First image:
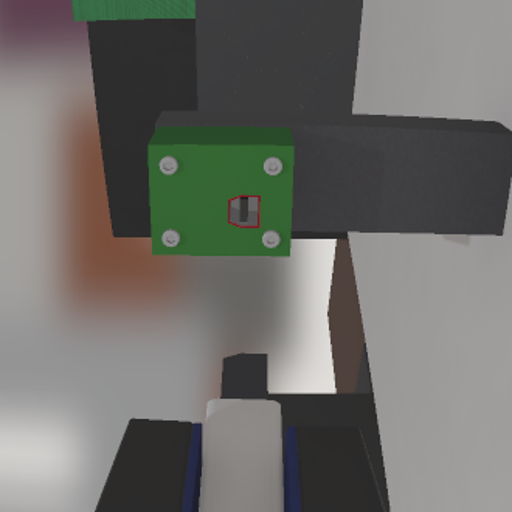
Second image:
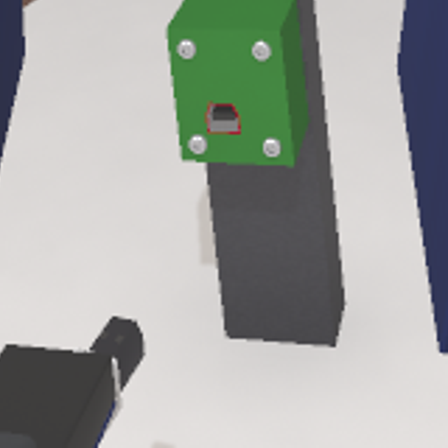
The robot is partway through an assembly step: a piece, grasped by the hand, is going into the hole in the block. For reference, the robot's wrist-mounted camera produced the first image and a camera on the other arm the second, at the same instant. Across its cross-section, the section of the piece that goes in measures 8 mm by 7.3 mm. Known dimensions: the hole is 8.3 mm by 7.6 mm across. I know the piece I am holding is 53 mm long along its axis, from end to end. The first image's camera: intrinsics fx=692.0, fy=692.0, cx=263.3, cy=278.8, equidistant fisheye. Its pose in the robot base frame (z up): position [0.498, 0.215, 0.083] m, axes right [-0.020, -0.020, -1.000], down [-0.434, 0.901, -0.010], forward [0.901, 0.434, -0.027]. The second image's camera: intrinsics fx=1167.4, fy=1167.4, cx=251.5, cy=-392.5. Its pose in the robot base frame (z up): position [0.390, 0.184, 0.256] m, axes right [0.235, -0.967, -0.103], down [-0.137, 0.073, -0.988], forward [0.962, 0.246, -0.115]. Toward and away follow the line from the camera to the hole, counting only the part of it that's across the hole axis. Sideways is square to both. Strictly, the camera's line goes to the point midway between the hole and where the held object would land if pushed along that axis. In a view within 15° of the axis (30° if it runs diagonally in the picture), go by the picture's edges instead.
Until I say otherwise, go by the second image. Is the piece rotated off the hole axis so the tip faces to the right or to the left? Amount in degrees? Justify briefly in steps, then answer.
Tip at [126, 333]
10 mm back along its center line: [102, 369]
If it were straight, that would be at [109, 371]
The difference has a component of 6.8 px to the left
At about 5.14 px/mm, that's 6.8 / 5.14 = 1.3 mm
Its back end leans asin(1.3 / 10) = 7° that way, so its tip points to the right
=> Right, 7°
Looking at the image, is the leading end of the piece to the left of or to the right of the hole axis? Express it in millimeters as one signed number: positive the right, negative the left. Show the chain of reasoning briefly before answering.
Tip at [126, 333], hole at [222, 118]
Gap along the axis ≈ 78.7 mm
Pushed straight in, it lands at [224, 120]
Its miss has a component of 2.9 px to the right
Scale that way ≈ 3.74 px/mm
Offset = 2.9 / 3.74 = 0.8 mm
=> 0.8
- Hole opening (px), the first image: [243, 211]
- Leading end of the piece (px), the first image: [244, 370]
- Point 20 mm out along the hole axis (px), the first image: [243, 239]
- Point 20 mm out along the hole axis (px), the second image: [202, 162]
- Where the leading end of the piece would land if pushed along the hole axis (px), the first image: [246, 209]
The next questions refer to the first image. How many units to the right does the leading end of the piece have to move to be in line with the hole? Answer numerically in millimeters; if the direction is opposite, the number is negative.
-0.6
